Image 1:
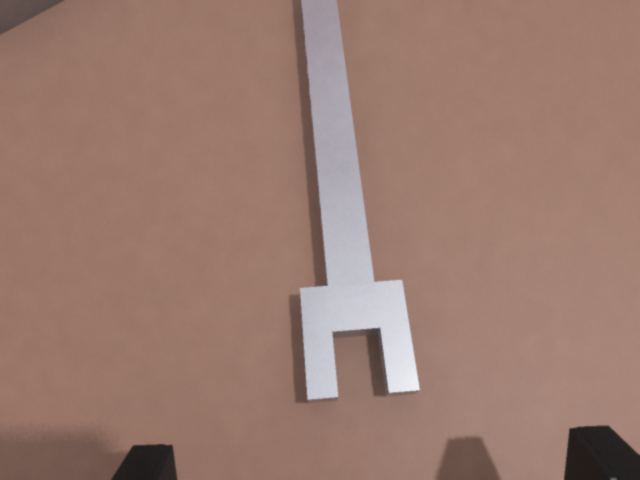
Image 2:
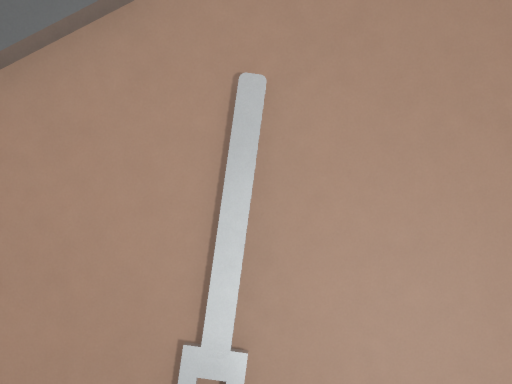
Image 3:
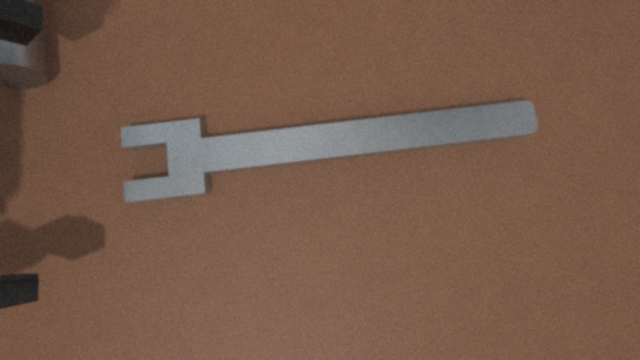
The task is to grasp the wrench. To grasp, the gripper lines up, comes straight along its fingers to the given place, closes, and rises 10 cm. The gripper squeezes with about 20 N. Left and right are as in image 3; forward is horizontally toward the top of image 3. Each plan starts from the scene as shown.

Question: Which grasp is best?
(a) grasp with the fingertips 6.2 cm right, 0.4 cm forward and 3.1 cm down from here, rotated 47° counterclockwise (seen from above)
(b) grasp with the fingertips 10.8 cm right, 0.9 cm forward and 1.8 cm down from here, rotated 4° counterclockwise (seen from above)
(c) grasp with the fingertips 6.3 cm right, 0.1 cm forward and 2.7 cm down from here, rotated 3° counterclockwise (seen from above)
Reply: (c)

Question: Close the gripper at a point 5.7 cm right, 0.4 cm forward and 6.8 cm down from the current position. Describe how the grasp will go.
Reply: A finger hits the table on the way in.

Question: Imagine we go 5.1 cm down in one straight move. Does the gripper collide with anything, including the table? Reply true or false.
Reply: true

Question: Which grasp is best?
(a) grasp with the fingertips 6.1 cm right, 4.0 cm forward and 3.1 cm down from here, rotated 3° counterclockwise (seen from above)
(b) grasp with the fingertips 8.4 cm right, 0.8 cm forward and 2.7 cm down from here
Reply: (b)

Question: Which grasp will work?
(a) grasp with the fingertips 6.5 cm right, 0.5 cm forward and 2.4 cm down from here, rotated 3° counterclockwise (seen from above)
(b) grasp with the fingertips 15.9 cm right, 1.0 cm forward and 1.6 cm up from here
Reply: (a)

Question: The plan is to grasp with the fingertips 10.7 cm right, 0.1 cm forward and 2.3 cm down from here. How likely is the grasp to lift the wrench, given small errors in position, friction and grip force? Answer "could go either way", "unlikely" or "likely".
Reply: could go either way
